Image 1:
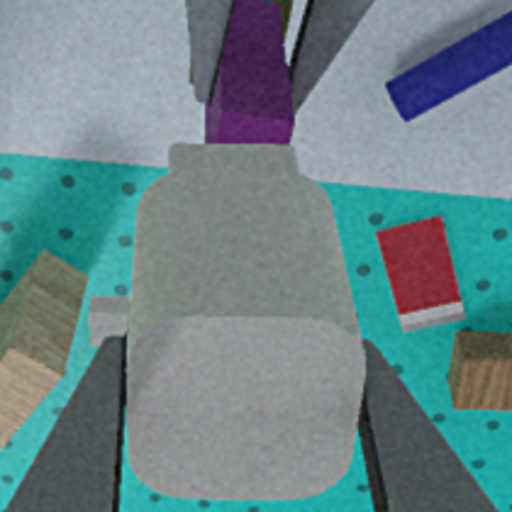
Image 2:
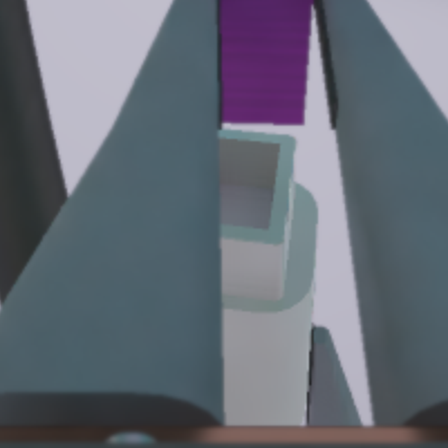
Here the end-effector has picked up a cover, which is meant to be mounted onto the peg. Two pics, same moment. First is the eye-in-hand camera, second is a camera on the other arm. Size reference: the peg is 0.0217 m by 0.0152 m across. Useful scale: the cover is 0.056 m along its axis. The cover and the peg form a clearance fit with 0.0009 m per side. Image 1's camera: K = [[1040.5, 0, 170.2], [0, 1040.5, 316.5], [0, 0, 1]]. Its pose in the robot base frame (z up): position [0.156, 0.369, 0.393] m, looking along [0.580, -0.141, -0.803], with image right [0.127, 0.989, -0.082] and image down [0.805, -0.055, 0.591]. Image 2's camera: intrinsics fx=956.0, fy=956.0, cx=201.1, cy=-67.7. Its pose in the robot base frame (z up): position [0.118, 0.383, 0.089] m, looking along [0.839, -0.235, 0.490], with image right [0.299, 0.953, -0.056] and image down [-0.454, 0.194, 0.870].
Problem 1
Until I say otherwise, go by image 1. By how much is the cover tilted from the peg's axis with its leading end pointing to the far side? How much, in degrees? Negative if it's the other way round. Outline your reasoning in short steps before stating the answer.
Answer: If it were straight, the cover would be seen about 31° from end-on
It's seen about 32° from end-on
Its rear end leans 32 - 31 = 1° to the far side, so its leading end points to the near side
=> -1
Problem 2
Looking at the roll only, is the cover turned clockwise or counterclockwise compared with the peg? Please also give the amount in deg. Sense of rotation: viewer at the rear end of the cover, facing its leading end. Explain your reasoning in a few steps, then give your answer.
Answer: Across its leading end, its midline runs from (167, 212) to (290, 214)
Matched to the peg, that would run from (168, 205) to (288, 221)
So it's rolled about 7° counterclockwise
=> 7 degrees counterclockwise
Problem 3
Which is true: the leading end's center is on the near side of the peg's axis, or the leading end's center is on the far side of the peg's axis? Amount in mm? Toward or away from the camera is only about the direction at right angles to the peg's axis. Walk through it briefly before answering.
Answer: Image 1: leading end at (228, 213), peg at (248, 164)
Image 2: leading end at (232, 179), peg at (259, 85)
Let g be the gap along the axis, d the offset away from image 1's camera, and s the offset to the right in image 1
s ≈ -4.3 mm
In image 1 it looks 9.0 mm out along the axis: 0.48 g + 0.88 d + 0.02 s = 9.0
In image 2 it looks 18.6 mm out along the axis: 0.78 g - 0.61 d + 0.11 s = 18.6
Solving: g = 22.8 mm, d = -2.1 mm
=> 2.1 mm to the near side
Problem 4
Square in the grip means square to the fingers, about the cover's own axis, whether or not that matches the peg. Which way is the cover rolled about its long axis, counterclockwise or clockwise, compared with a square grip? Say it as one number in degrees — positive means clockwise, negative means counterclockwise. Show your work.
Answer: Across its leading end, its midline runs from (167, 212) to (290, 214)
Square in the fingers, that would run from (167, 212) to (290, 214)
So it's rolled about 0°
=> 0
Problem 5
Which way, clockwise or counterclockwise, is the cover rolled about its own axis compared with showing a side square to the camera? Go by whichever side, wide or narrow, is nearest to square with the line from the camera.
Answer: Clockwise
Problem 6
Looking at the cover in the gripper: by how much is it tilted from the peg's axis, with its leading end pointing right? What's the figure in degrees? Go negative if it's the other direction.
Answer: -1
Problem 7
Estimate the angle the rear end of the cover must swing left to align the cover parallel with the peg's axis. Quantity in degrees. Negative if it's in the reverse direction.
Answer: 1
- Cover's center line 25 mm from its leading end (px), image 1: (234, 290)
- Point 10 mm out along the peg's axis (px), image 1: (249, 188)
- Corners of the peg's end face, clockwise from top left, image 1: (221, 111), (295, 122), (273, 213), (203, 203)
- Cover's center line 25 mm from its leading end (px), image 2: (232, 268)
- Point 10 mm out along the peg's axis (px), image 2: (257, 126)
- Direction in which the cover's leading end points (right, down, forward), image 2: [-0.02, -0.87, -0.49]
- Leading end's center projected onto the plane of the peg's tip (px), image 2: (234, 88)
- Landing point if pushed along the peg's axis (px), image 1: (227, 156)
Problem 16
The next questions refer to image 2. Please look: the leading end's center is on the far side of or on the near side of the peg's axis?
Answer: Near side
